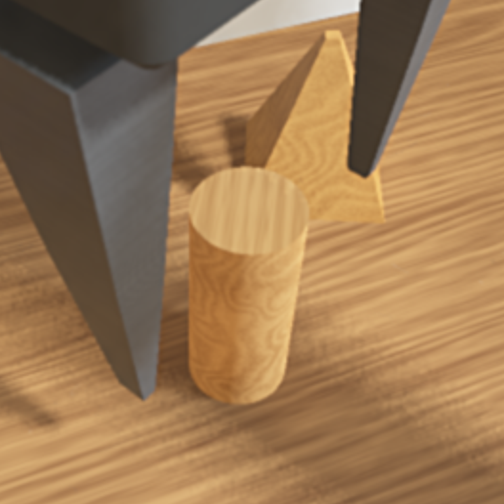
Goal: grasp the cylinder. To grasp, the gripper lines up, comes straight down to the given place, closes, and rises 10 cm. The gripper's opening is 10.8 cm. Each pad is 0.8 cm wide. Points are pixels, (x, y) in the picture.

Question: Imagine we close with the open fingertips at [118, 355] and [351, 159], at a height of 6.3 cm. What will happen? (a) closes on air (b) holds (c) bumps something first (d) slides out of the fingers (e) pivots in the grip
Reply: b
